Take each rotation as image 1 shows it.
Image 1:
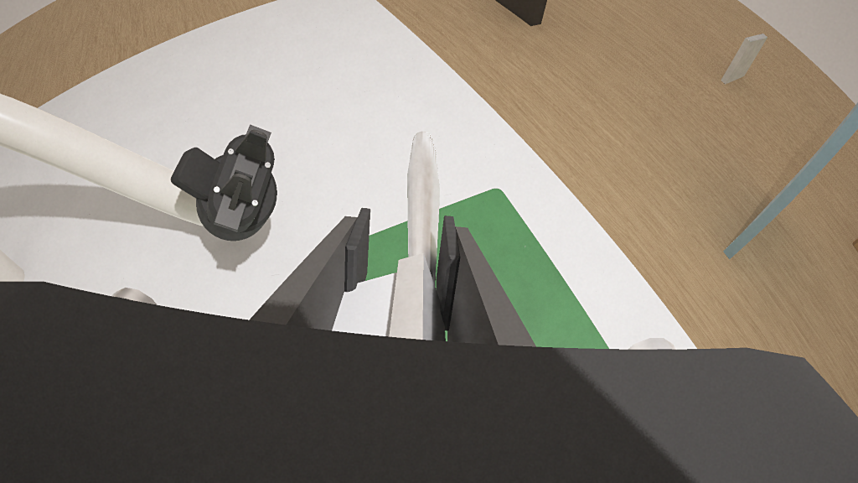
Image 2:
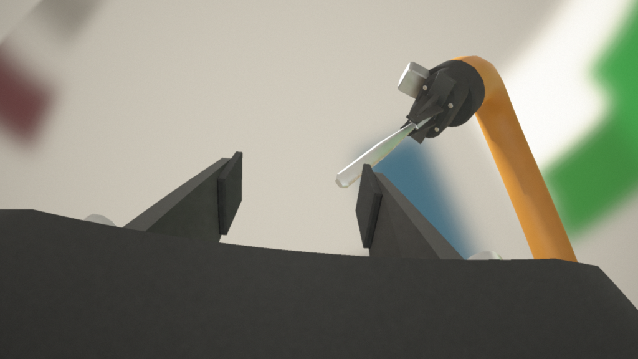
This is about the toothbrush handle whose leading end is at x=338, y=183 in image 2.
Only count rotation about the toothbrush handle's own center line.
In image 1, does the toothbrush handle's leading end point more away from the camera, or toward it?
Away
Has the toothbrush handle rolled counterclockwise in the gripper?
Yes
